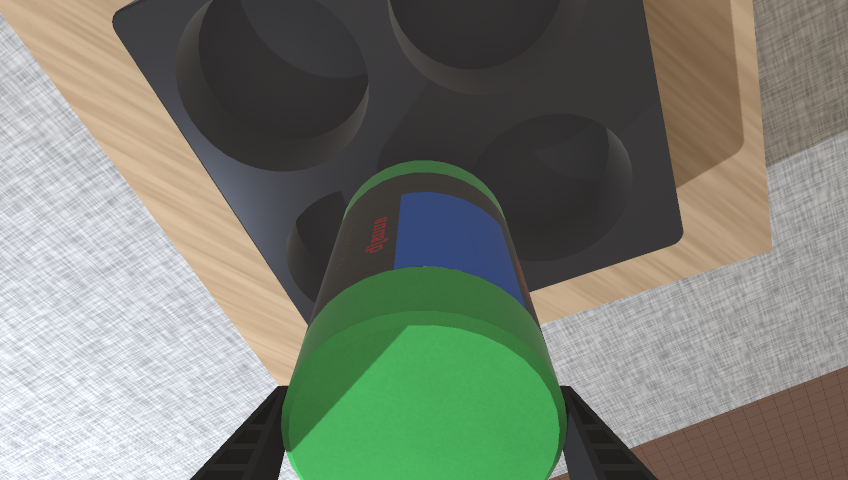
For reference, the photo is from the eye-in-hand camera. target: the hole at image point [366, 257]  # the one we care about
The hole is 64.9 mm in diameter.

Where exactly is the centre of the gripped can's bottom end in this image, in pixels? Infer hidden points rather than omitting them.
[424, 238]
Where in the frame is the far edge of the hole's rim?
[369, 318]
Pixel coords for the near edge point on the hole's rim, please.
[363, 187]
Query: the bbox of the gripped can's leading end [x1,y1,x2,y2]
[347, 164, 500, 304]
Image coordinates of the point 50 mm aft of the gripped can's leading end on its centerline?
[424, 307]
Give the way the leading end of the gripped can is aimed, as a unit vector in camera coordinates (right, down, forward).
[0.00, -0.41, 0.91]
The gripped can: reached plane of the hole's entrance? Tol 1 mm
No
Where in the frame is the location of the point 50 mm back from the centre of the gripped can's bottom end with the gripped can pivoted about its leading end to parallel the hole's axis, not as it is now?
[432, 328]
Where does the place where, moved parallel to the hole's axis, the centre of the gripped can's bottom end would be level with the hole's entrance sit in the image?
[421, 214]
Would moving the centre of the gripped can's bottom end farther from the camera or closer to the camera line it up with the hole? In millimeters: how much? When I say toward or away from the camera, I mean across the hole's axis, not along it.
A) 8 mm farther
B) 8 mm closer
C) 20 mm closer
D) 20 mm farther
D
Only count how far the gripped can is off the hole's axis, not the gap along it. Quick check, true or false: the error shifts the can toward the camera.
True
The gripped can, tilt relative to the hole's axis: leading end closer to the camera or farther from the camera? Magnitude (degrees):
Farther, 9°
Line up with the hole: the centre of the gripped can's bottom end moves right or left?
Left
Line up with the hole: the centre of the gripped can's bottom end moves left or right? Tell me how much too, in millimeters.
Left, 22 mm
